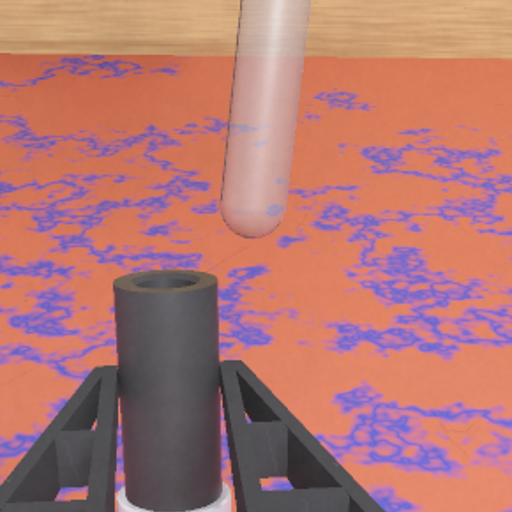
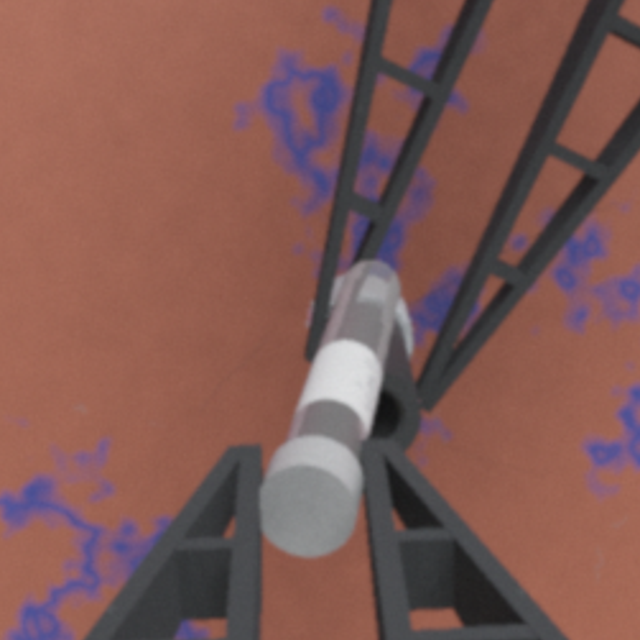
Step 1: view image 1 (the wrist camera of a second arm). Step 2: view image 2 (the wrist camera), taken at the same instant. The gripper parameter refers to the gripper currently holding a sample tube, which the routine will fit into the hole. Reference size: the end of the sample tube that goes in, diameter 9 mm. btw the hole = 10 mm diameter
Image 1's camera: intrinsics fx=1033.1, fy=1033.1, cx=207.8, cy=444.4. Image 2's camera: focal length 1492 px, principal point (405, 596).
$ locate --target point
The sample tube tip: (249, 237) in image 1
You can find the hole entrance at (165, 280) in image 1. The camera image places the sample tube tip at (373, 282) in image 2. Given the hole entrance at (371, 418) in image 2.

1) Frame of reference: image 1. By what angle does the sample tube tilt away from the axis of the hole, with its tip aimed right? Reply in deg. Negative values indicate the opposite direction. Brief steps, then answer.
Tip at (249, 237)
20 mm back along its center line: (266, 84)
If it were straight, that would be at (247, 83)
The difference has a component of 19.2 px right
At about 7.64 px/mm, that's 19.2 / 7.64 = 2.5 mm
Its tail end leans asin(2.5 / 20) = 7° that way, so its tip points left
Final answer: -7

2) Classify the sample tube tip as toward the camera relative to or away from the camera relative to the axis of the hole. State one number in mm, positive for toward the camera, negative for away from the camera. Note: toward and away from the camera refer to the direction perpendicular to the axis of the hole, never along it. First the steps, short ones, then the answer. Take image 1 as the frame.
Image 1: tip at (249, 237), hole at (165, 280)
Image 2: tip at (373, 282), hole at (371, 418)
Let g be the gap along the axis, d the offset away from image 1's camera, and s the offset to the right in image 1
s ≈ 12.6 mm
In image 1 it looks 5.4 mm out along the axis: 0.98 g + 0.22 d - 0.01 s = 5.4
In image 2 it looks -20.7 mm out along the axis: 0.38 g + 0.76 d - 0.53 s = -20.7
Solving: g = 11.0 mm, d = -24.0 mm
Final answer: 24.0

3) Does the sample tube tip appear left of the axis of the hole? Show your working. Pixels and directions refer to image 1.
Tip at (249, 237), hole at (165, 280)
Gap along the axis ≈ 10.9 mm
Pushed straight in, it lands at (249, 315)
Its miss has a component of 83.1 px right
Scale that way ≈ 6.58 px/mm
Offset = 83.1 / 6.58 = 12.6 mm
Final answer: No

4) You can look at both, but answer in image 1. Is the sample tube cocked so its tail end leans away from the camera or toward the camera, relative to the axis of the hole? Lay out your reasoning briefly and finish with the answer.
If it were straight, the sample tube would be seen about 80° from end-on
It's seen about 84° from end-on
Its tail end leans 84 - 80 = 4° away from the camera, so its tip points toward the camera
Final answer: Away
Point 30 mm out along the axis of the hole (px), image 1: (157, 85)
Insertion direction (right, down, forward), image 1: [0.02, 0.93, 0.37]
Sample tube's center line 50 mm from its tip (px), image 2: (338, 400)
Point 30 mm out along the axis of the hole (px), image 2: (382, 492)
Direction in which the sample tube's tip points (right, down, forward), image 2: [0.07, -0.48, 0.88]
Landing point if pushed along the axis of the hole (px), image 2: (369, 262)
